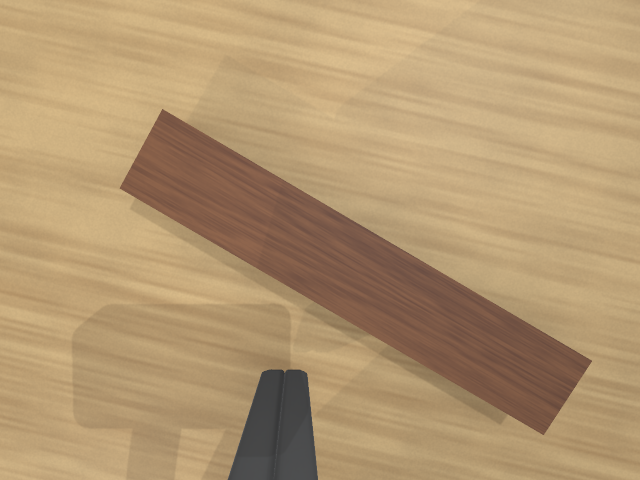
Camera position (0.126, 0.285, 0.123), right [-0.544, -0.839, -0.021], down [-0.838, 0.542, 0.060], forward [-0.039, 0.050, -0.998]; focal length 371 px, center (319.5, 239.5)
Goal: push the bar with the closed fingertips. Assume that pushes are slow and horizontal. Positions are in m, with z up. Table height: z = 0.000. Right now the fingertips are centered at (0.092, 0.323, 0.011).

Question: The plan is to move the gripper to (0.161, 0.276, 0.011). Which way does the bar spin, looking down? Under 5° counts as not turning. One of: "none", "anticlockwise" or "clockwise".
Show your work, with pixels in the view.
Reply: The push goes from (285, 378) to (289, 102).
In the view, it goes mostly up.
The center of mass is at (353, 270).
The push's line passes left of the center of mass.
Pushing up, left of the center of mass, turns it clockwise.
Answer: clockwise
